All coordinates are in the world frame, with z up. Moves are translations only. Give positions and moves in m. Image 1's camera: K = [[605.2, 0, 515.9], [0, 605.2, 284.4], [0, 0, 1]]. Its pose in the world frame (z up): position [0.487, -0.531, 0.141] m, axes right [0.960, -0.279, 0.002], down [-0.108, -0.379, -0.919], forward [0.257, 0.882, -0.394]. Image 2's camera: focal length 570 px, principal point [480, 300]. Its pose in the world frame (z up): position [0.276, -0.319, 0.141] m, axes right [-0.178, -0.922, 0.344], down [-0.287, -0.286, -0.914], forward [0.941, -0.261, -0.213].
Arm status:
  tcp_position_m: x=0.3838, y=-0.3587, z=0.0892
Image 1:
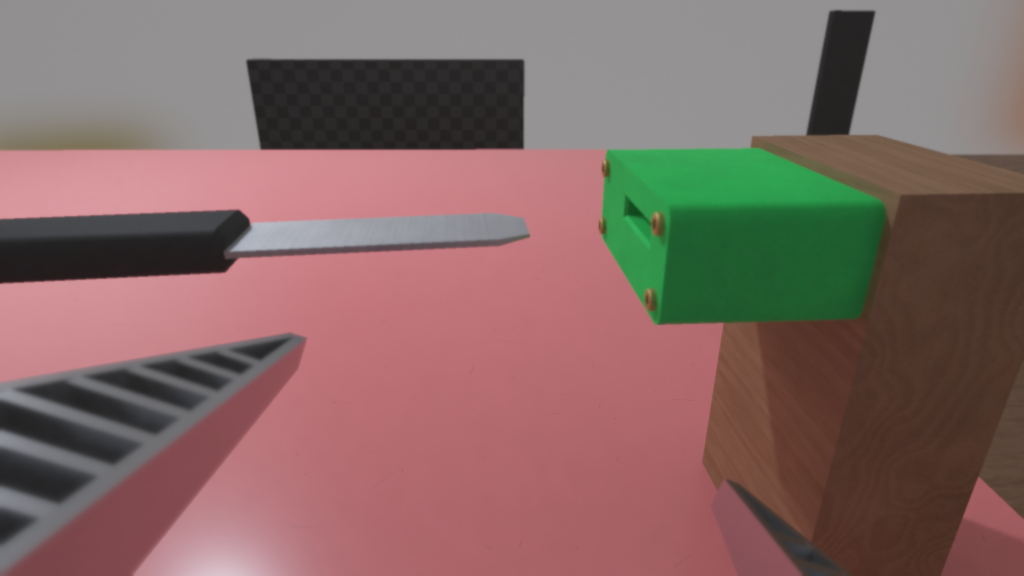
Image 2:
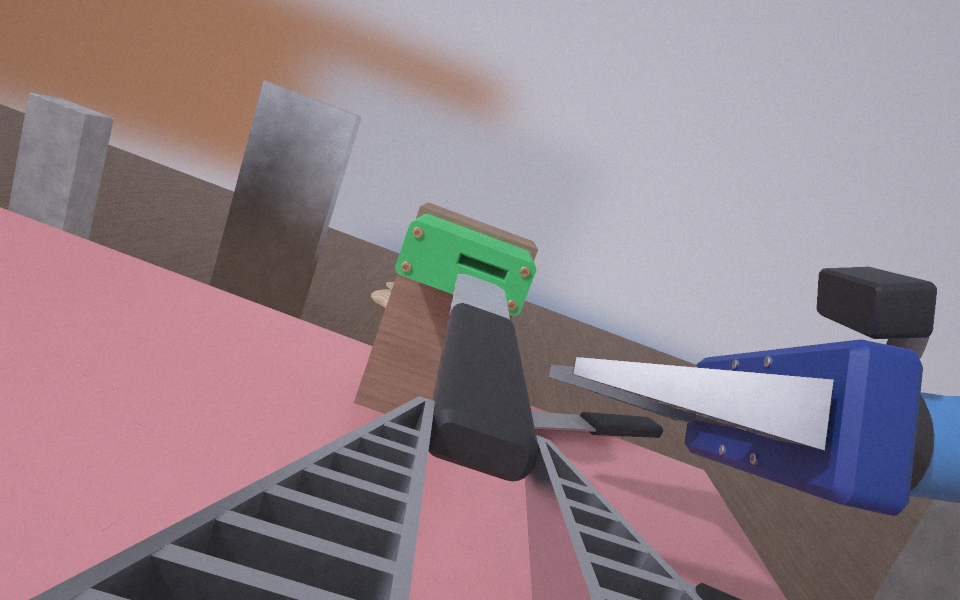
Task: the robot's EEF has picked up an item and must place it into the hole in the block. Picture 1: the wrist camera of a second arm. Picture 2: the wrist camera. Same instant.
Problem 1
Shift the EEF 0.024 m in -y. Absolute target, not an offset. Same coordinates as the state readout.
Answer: x=0.3838, y=-0.3827, z=0.0892
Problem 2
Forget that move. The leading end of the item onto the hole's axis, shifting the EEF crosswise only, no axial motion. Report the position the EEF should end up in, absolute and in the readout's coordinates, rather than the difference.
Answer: x=0.3838, y=-0.3587, z=0.0905
